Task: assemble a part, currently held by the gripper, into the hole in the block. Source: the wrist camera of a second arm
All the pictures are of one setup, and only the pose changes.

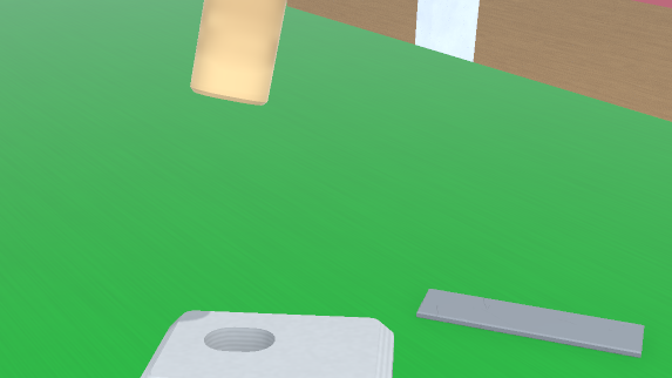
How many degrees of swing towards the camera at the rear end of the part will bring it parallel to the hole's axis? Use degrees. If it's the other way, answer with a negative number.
+7
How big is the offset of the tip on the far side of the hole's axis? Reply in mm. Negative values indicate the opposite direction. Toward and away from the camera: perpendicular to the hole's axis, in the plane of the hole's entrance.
0.0
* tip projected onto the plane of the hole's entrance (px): (239, 339)
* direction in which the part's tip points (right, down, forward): [-0.20, 0.93, 0.32]

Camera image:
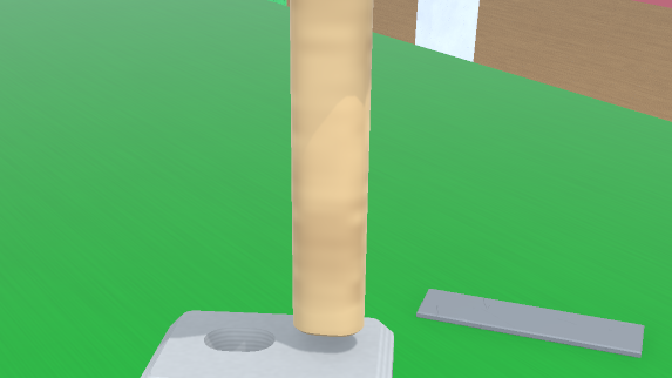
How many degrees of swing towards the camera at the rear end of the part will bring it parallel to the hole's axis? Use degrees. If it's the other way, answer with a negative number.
0
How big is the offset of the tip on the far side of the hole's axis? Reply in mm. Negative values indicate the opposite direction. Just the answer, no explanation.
-1.4
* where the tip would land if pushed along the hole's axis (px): (328, 343)
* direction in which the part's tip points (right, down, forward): [0.02, 0.89, 0.45]

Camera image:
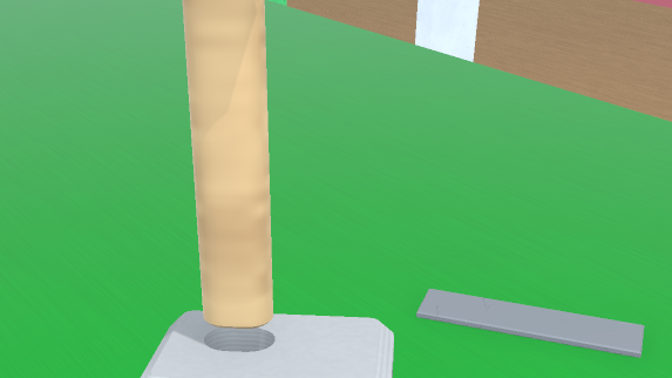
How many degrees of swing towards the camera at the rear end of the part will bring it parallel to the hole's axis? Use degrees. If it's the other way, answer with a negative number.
0
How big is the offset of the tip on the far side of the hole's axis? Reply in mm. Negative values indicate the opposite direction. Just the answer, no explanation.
0.0
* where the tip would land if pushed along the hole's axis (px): (239, 339)
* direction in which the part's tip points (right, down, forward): [0.02, 0.89, 0.45]

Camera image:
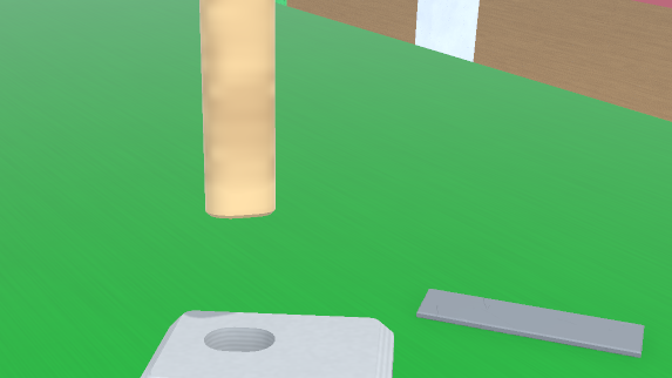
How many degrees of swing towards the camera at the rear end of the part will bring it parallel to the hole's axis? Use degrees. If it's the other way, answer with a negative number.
+7
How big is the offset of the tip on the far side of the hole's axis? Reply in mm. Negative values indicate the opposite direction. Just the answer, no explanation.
+4.7
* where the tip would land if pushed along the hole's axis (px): (245, 319)
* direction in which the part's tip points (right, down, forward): [0.00, 0.94, 0.34]

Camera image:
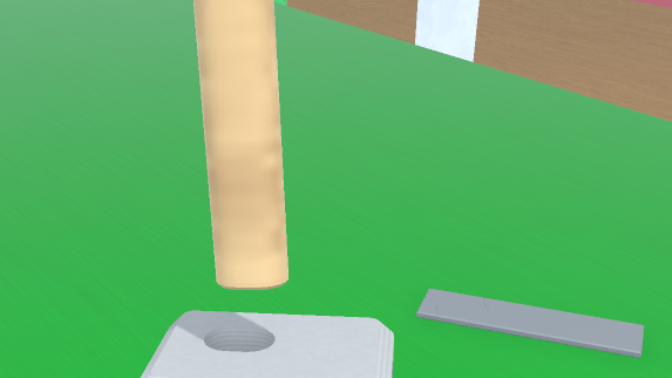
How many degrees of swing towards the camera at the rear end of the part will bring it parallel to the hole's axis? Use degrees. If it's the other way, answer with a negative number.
+6
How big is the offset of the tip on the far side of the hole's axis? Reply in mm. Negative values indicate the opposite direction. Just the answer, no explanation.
-1.1
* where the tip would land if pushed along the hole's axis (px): (255, 343)
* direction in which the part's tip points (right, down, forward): [0.06, 0.94, 0.35]

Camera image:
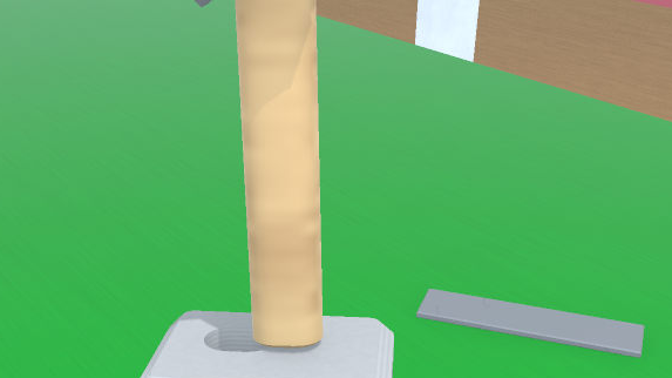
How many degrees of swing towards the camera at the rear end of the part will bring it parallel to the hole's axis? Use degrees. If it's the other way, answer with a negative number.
+4
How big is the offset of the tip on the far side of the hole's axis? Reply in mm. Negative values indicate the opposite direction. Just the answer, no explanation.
-1.0
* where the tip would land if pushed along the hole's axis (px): (288, 342)
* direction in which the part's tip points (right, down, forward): [0.04, 0.92, 0.38]

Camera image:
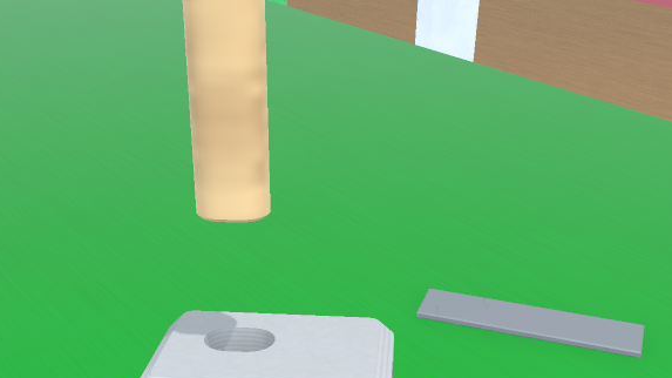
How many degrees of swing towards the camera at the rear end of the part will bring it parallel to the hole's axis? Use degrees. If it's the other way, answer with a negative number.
0
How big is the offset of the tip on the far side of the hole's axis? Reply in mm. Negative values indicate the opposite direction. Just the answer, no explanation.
0.0
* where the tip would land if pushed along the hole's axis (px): (239, 339)
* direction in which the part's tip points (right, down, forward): [0.02, 0.89, 0.45]

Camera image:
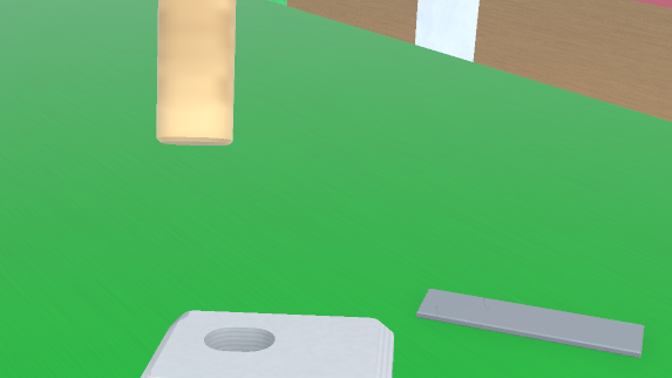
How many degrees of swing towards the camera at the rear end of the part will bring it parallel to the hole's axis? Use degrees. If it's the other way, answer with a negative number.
+18
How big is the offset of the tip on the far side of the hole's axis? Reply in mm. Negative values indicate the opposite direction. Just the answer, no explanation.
+1.0
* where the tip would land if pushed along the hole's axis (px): (207, 336)
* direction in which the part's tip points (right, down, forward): [-0.03, 0.99, 0.14]
